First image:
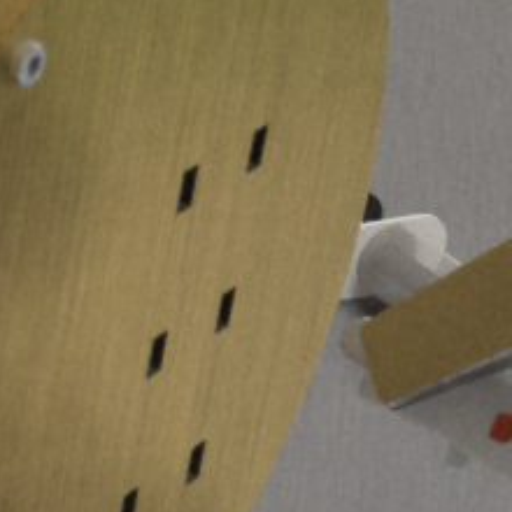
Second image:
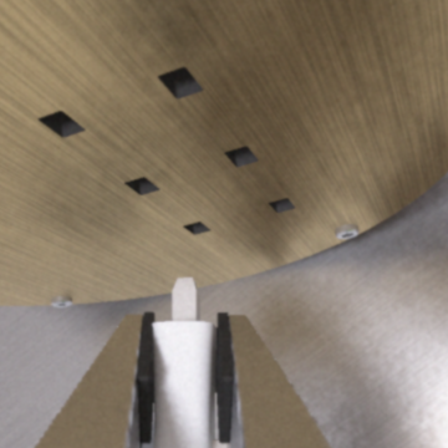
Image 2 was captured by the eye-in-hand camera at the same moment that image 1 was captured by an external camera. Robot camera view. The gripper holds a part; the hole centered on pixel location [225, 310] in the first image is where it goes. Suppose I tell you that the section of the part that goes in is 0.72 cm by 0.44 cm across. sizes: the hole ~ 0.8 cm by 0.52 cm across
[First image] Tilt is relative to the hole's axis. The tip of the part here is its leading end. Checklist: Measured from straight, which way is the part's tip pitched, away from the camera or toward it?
The tip is pitched 6° away from the camera.

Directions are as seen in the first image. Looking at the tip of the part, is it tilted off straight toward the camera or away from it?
Away

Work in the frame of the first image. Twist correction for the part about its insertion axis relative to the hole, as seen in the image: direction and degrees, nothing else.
counterclockwise 17°

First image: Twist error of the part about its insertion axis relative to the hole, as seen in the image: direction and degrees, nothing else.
clockwise 17°

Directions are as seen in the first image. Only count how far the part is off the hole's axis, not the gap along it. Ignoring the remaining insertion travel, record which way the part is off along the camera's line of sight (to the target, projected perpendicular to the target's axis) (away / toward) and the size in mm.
Toward, 15 mm

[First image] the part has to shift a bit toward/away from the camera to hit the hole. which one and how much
away, 15 mm

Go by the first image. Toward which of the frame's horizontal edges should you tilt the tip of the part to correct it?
Toward the bottom edge

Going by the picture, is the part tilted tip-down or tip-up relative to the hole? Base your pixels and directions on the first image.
tip-up

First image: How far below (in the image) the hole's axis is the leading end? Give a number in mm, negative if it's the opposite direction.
-4

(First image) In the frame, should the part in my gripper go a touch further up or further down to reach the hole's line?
down

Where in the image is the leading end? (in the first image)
(347, 330)

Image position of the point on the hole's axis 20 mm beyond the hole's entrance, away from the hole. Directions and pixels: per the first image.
(327, 350)

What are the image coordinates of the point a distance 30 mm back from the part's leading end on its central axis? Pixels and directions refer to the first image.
(496, 413)

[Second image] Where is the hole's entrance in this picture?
(241, 156)

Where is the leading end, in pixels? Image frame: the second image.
(186, 280)

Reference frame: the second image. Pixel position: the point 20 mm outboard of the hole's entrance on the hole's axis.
(255, 246)

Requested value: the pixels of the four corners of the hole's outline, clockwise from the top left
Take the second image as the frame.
(223, 152), (247, 145), (259, 161), (236, 167)

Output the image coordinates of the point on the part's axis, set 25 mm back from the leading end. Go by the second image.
(185, 418)

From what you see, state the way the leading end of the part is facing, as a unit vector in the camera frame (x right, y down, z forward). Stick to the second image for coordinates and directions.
[0.00, -0.98, 0.21]

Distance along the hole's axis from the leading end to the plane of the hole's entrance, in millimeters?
27 mm

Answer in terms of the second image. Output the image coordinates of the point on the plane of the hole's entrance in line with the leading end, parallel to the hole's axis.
(171, 150)

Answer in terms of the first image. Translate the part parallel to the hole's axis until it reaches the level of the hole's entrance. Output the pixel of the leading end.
(204, 274)

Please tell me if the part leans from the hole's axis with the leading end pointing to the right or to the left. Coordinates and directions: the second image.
right

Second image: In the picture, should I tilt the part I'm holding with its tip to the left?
Yes
